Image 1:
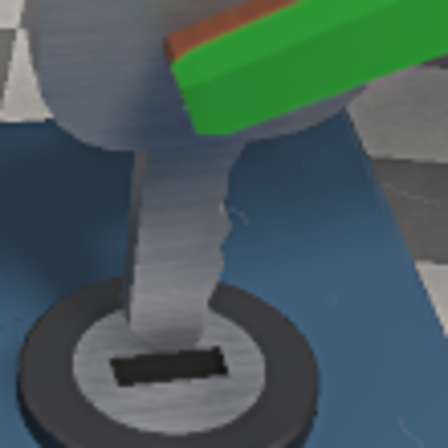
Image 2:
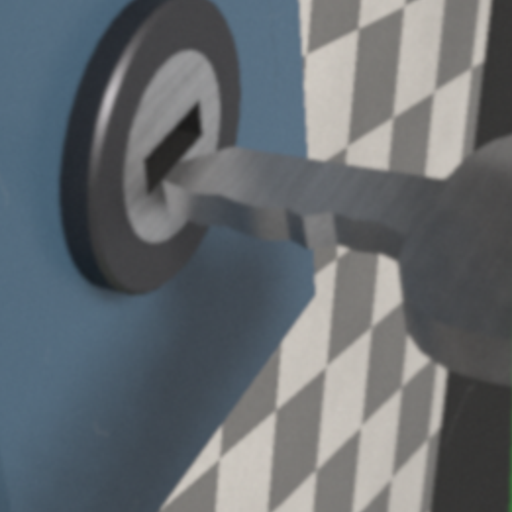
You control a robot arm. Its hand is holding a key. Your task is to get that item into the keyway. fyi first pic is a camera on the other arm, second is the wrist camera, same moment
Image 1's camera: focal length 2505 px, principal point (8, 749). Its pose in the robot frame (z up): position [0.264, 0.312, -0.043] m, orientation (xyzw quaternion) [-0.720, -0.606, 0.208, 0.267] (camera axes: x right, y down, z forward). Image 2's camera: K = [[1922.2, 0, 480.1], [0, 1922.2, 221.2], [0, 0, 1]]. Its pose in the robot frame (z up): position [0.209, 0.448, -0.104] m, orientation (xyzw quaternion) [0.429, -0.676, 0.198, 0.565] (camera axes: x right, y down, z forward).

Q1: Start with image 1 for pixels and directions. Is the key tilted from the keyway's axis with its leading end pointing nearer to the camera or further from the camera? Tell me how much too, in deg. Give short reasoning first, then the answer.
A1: Leading end at (173, 337)
20 mm back along its center line: (201, 122)
If it were straight, that would be at (196, 106)
The difference has a component of 14.5 px nearer to the camera
At about 9.2 px/mm, that's 14.5 / 9.2 = 1.6 mm
Its rear end leans asin(1.6 / 20) = 5° that way, so its leading end points further from the camera
So: 5° further

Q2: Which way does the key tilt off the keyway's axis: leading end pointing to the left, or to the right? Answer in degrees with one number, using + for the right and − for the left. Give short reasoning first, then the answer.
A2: Leading end at (173, 337)
20 mm back along its center line: (201, 122)
If it were straight, that would be at (196, 106)
The difference has a component of 6.3 px to the right
At about 15.18 px/mm, that's 6.3 / 15.18 = 0.4 mm
Its rear end leans asin(0.4 / 20) = 1° that way, so its leading end points to the left
So: -1

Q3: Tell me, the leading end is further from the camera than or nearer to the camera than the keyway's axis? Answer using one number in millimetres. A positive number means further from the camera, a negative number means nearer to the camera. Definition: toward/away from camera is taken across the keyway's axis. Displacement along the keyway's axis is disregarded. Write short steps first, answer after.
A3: Image 1: leading end at (173, 337), keyway at (169, 367)
Image 2: leading end at (173, 186), keyway at (173, 146)
Let g be the gap along the axis, d the offset away from image 1's camera, and s the offset to the right in image 1
s ≈ 0.1 mm
In image 1 it looks 2.1 mm out along the axis: 0.75 g + 0.66 d = 2.1
In image 2 it looks 2.8 mm across the axis (down is positive): 0.93 d + 0.37 s = 2.8
Solving: g = 0.2 mm, d = 3.0 mm
So: 3.0

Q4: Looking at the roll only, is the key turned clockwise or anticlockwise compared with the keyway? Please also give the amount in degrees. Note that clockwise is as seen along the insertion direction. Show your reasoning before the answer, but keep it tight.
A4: Across its leading end, its midline runs from (158, 339) to (189, 335)
Matched to the keyway, that would run from (158, 339) to (189, 336)
So it's rolled about 1° anticlockwise
So: 1° anticlockwise
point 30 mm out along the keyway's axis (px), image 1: (204, 4)
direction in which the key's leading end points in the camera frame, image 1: [-0.04, 0.57, 0.82]
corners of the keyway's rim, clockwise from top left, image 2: (198, 98), (202, 135), (147, 197), (142, 159)
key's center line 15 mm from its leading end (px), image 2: (367, 218)
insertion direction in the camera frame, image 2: [-0.93, -0.22, 0.28]
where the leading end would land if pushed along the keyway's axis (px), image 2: (170, 186)
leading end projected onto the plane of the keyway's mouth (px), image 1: (173, 340)
